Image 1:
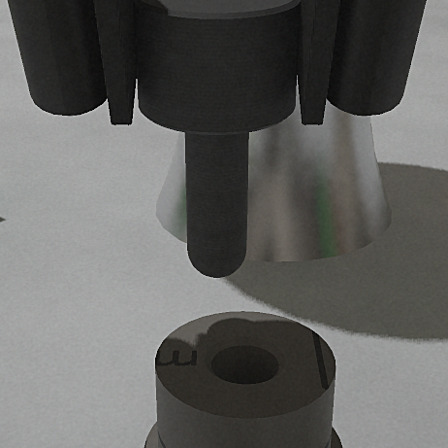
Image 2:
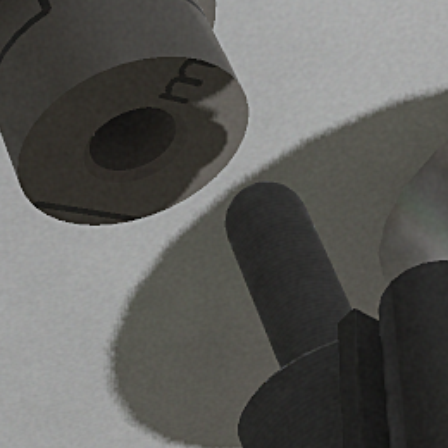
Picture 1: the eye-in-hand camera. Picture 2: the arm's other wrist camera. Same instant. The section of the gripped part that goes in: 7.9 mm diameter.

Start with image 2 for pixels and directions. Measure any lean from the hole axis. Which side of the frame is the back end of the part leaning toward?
Left

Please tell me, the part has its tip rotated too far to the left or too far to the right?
Too far to the right.

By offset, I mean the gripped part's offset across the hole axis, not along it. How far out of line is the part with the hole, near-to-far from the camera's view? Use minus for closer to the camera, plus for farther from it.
+4.2 mm

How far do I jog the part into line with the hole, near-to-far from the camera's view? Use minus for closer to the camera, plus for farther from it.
-4.2 mm

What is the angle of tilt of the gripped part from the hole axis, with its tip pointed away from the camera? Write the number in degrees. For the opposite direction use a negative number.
3

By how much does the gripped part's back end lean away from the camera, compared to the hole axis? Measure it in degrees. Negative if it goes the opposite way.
-3

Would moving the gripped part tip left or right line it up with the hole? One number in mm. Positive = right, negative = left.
-8.3

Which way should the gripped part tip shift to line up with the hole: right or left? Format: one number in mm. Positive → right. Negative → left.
-8.3

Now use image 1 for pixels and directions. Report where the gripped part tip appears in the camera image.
(217, 272)

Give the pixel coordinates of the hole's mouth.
(245, 359)

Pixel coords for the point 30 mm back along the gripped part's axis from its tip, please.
(216, 56)

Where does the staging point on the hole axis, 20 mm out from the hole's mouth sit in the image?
(247, 218)

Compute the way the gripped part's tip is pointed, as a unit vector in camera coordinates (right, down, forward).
[0.00, 0.89, 0.45]

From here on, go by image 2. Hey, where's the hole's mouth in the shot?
(135, 145)

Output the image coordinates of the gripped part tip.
(254, 193)

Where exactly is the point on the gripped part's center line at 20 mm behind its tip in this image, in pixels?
(325, 360)

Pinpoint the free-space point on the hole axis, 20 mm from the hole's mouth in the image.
(207, 309)

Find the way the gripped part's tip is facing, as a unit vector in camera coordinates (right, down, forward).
[-0.33, -0.76, 0.56]

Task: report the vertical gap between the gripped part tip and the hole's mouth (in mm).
7.8 mm

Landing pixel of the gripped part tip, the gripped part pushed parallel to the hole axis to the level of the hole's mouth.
(225, 134)

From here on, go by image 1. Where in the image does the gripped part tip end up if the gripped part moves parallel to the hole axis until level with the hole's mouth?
(216, 322)
